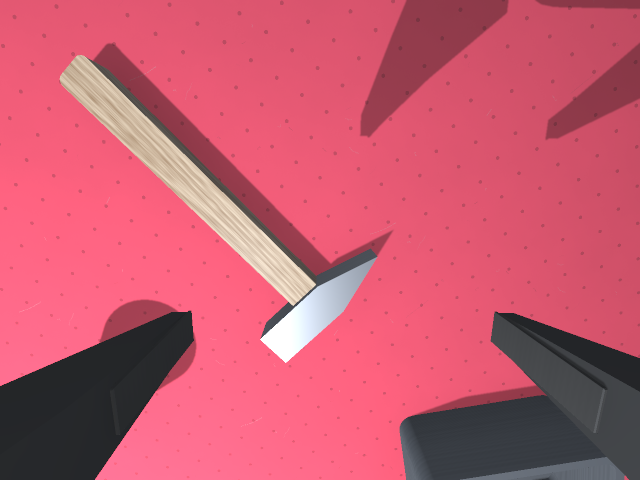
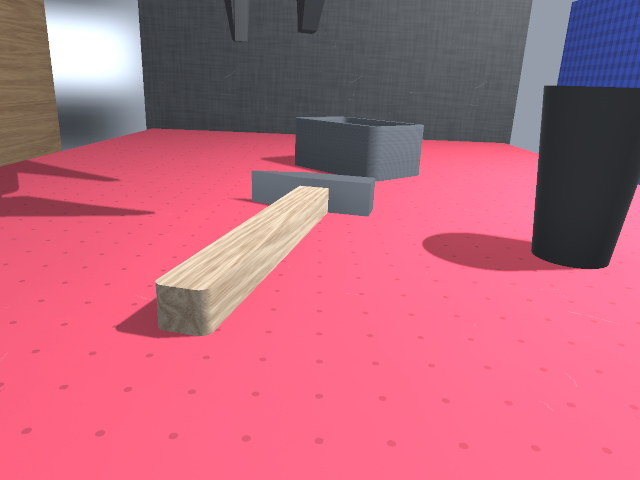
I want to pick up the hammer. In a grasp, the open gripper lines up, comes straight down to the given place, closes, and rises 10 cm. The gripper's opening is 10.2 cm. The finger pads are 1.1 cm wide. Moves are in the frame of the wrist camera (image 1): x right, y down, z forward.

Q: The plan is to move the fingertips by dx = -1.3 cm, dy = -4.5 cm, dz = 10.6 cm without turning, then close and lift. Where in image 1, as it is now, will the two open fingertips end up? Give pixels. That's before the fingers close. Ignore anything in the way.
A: [240, 216] and [384, 217]

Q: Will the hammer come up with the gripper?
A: No.

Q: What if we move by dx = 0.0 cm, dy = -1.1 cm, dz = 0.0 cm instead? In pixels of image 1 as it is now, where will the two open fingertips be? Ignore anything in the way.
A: [192, 292] and [492, 293]

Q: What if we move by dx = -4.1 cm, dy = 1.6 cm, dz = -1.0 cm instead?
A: [44, 386] and [378, 386]

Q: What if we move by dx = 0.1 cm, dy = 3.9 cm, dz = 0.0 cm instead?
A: [197, 440] and [496, 439]
